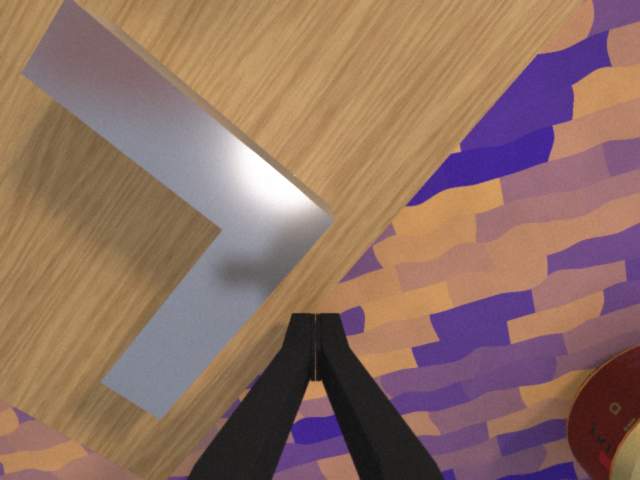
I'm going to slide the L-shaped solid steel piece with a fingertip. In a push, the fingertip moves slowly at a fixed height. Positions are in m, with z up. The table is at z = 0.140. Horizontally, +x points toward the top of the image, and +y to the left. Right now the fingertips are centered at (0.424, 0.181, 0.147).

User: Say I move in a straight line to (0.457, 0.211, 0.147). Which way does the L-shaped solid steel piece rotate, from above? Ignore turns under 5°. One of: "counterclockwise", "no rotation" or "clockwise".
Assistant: no rotation

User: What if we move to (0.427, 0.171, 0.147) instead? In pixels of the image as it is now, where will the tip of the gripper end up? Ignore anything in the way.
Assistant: (338, 321)

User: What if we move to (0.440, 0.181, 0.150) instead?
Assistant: (315, 297)

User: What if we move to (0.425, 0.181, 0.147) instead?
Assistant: (314, 325)
